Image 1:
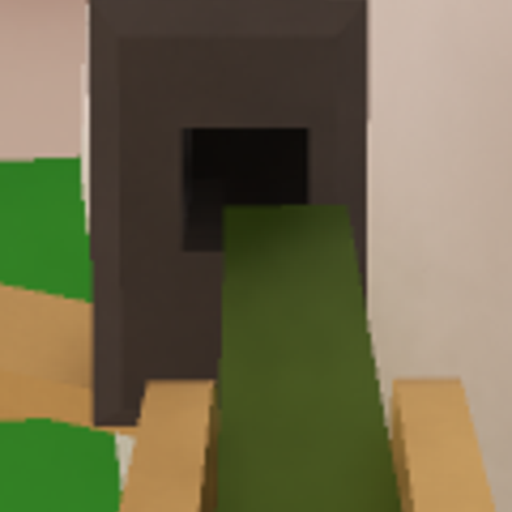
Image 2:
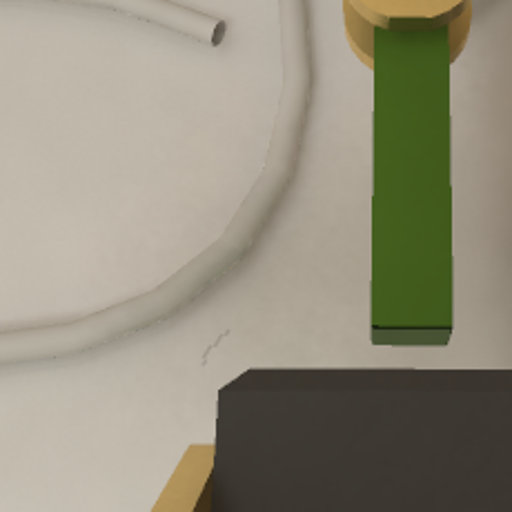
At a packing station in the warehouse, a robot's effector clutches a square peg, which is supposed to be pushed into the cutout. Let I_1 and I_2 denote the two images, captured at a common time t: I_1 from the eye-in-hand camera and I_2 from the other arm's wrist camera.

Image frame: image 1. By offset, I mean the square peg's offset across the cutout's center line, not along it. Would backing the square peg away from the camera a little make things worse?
Yes
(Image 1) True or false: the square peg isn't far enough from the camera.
False
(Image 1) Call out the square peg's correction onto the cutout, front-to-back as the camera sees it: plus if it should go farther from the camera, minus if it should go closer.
-3 mm
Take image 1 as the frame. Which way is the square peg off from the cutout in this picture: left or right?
right
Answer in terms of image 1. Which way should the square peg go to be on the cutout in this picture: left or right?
left
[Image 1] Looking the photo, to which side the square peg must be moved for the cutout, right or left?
Left
